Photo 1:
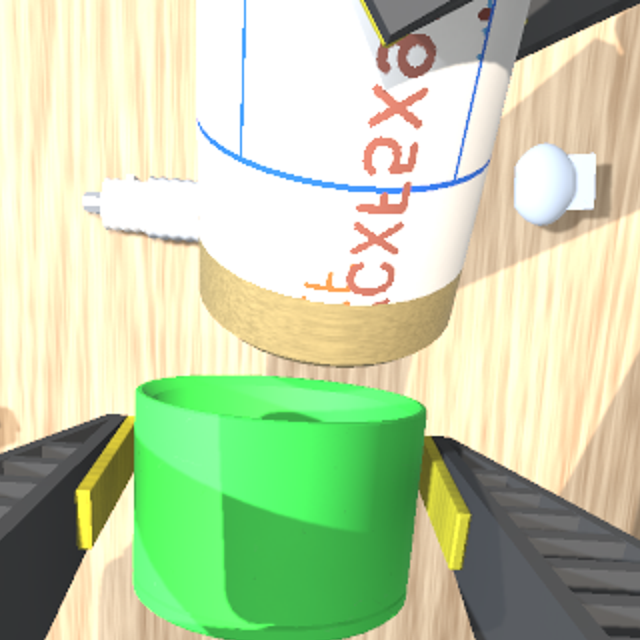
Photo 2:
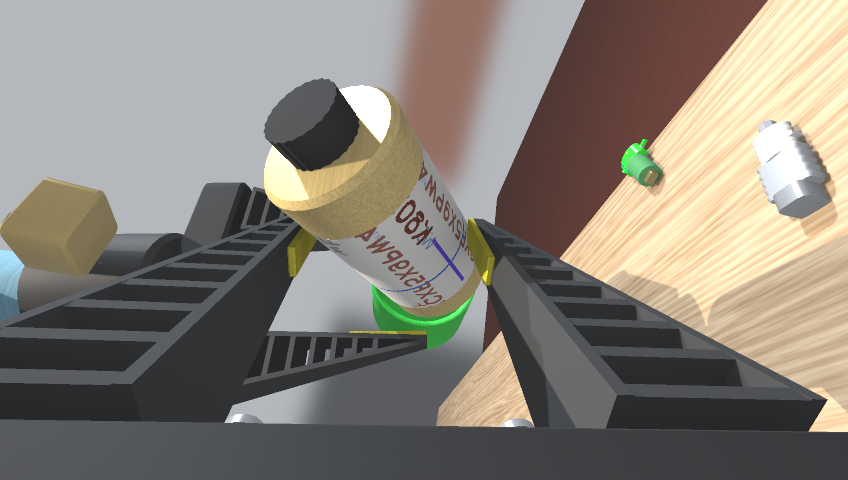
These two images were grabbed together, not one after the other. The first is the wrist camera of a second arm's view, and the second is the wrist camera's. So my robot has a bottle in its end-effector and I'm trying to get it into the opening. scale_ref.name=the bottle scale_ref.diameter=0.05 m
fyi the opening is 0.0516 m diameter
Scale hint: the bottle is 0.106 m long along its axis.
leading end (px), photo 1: [325, 300]
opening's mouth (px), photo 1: [283, 395]
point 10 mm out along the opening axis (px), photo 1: [286, 344]
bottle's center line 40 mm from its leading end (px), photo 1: [351, 84]
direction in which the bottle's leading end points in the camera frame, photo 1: [-0.11, 0.71, 0.70]
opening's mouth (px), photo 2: [424, 275]
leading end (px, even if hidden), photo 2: [436, 270]
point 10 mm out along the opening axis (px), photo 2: [426, 266]
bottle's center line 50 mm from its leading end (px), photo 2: [390, 216]
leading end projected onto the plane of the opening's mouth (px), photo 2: [432, 287]
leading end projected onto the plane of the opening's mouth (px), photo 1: [318, 394]
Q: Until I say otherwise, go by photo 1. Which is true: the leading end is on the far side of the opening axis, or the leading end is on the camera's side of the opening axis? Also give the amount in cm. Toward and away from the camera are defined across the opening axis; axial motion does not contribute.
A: far side, 0.44 cm
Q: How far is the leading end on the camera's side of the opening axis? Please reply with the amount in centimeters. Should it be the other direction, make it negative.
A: -0.44
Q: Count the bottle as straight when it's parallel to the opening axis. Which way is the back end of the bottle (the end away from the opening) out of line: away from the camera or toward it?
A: Toward it
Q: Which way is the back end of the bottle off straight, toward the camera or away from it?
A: Toward the camera, by 29°.
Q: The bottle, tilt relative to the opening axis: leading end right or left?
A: left
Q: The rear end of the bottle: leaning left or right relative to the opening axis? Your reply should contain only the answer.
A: right
